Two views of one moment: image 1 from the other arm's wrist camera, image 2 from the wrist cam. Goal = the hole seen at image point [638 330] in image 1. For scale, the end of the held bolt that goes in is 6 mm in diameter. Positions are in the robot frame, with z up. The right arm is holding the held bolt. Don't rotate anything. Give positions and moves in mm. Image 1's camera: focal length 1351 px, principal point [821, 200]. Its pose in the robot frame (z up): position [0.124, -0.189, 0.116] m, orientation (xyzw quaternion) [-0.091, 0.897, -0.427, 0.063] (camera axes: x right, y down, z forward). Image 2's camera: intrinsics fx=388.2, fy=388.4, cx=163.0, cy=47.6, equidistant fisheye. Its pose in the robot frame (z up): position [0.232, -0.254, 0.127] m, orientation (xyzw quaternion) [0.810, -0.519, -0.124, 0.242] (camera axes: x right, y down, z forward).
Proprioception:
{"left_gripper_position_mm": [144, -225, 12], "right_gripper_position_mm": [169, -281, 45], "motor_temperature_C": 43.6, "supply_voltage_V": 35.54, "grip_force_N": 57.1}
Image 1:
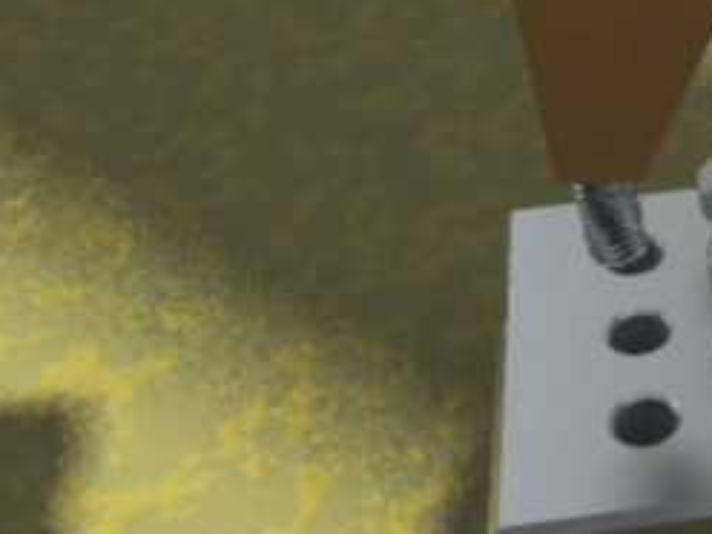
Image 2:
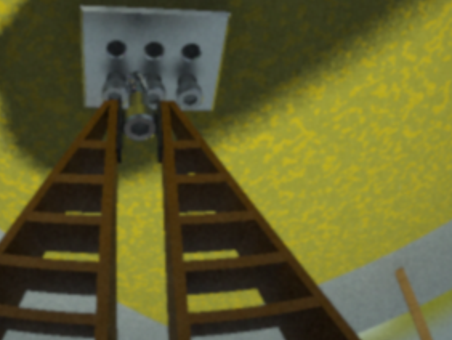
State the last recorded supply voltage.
35.54 V

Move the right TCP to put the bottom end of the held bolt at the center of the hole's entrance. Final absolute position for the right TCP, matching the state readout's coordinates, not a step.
[171, -286, 28]

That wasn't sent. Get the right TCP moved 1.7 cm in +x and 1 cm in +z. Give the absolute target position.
[186, -281, 55]
